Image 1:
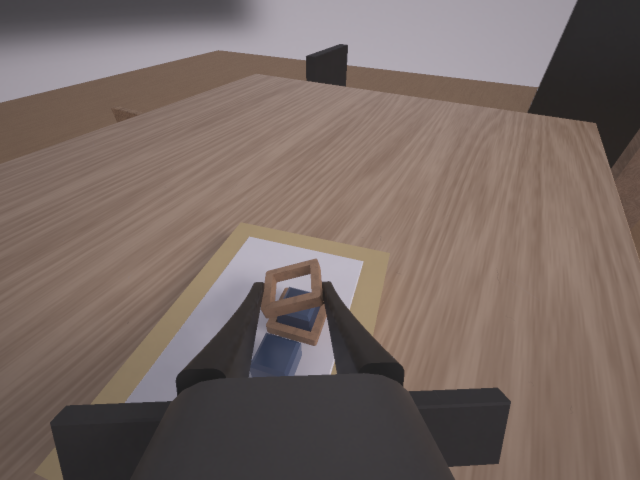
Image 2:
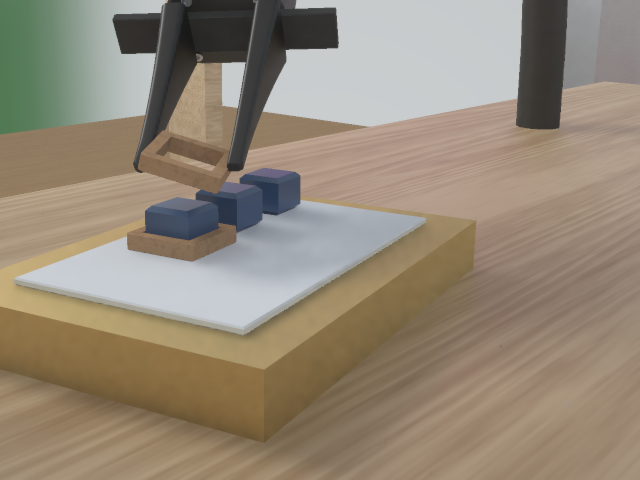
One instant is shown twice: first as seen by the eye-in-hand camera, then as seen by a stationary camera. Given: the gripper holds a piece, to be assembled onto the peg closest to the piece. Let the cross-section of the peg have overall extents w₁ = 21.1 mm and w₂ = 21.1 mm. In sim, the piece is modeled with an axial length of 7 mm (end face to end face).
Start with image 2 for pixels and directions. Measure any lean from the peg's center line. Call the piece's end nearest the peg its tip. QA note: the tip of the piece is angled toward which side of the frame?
Left
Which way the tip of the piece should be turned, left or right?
It should be turned to the right.
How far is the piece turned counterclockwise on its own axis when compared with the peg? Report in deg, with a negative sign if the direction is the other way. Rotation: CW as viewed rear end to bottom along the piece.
22
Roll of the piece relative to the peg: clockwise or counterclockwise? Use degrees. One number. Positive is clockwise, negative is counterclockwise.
-22
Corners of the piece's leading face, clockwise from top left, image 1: (270, 279), (320, 266), (324, 305), (265, 319)
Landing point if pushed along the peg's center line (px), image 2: (188, 201)
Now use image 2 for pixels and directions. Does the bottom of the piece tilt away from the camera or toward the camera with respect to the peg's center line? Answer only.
Away
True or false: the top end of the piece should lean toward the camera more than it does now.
False
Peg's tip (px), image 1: (298, 301)
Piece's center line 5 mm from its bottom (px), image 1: (291, 285)
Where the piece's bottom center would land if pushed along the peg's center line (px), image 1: (295, 306)
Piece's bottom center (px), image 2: (187, 168)
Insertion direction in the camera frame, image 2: [-0.02, 0.96, 0.28]
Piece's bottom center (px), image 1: (294, 291)
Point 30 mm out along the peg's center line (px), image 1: (296, 266)
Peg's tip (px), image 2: (181, 203)
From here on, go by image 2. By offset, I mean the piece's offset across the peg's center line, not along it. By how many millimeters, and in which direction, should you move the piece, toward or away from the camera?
3.1 mm toward the camera
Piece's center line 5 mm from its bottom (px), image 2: (190, 157)
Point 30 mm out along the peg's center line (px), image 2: (179, 130)
